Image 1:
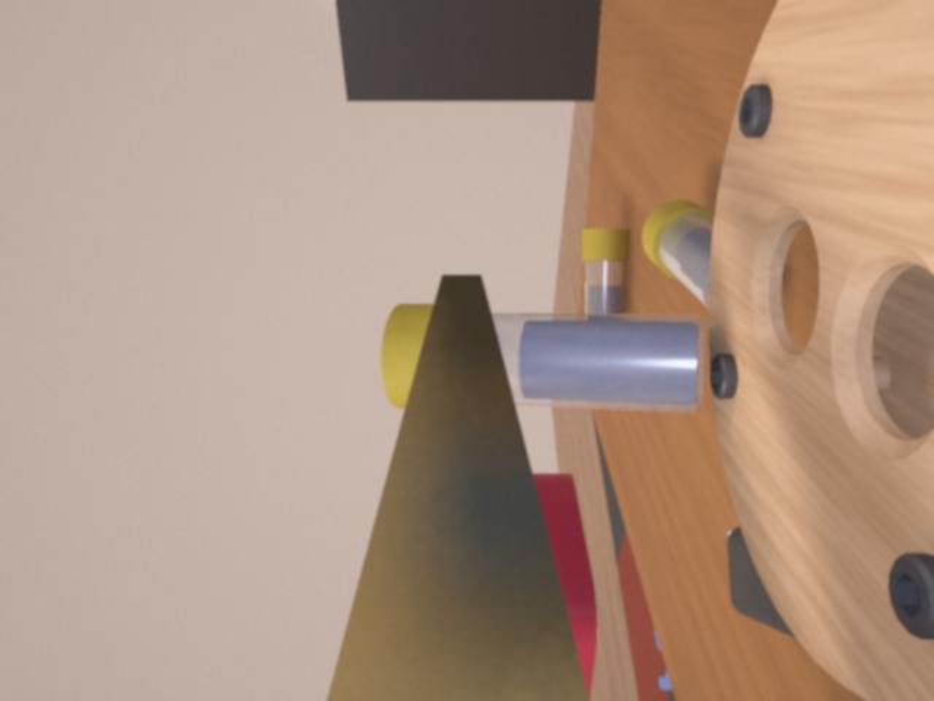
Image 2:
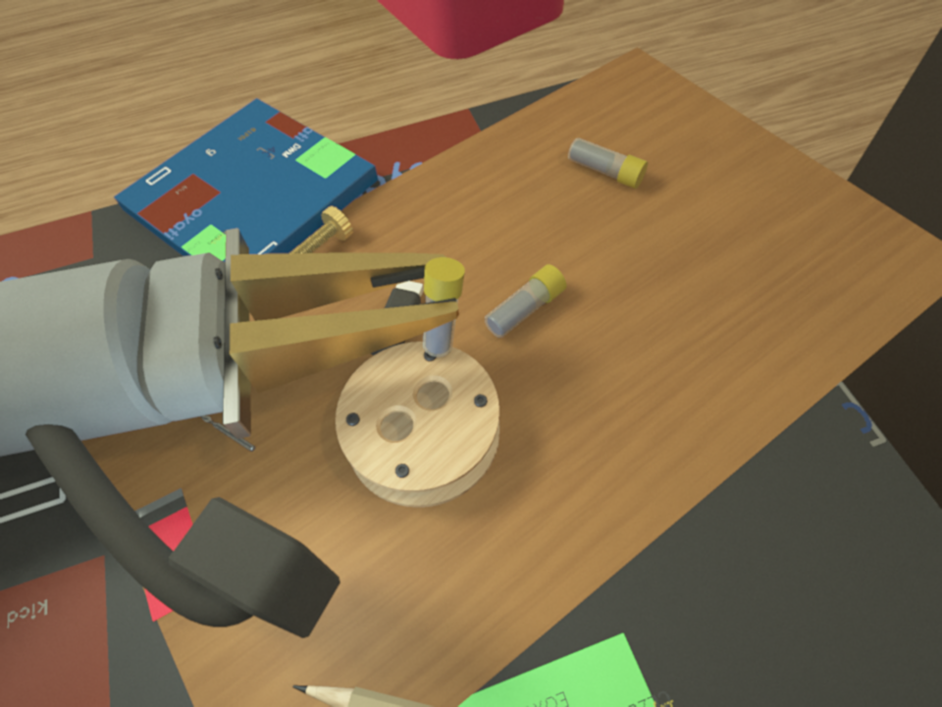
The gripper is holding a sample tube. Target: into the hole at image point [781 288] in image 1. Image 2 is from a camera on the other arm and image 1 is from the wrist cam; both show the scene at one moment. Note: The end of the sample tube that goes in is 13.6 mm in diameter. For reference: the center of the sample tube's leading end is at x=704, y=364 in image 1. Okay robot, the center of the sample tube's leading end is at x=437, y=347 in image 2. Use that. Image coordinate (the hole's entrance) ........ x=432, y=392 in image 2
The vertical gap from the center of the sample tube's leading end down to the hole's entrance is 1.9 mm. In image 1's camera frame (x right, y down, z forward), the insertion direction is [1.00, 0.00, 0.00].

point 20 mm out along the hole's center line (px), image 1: x=599, y=288
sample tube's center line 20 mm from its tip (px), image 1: x=559, y=360
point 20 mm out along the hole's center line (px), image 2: x=427, y=370
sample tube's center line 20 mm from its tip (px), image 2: x=440, y=314
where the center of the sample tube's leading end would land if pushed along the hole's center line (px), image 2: x=437, y=349
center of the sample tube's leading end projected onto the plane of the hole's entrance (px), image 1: x=718, y=364
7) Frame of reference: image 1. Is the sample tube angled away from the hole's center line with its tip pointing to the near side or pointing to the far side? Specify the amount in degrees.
17° to the near side
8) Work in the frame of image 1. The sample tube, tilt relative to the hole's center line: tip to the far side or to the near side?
near side
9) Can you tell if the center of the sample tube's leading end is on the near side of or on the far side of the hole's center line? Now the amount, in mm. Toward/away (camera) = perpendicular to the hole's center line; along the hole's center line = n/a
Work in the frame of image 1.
20.6 mm to the far side
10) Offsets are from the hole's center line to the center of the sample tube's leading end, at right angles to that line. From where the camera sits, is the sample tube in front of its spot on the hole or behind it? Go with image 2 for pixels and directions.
behind
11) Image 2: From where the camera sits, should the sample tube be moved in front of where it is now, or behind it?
in front
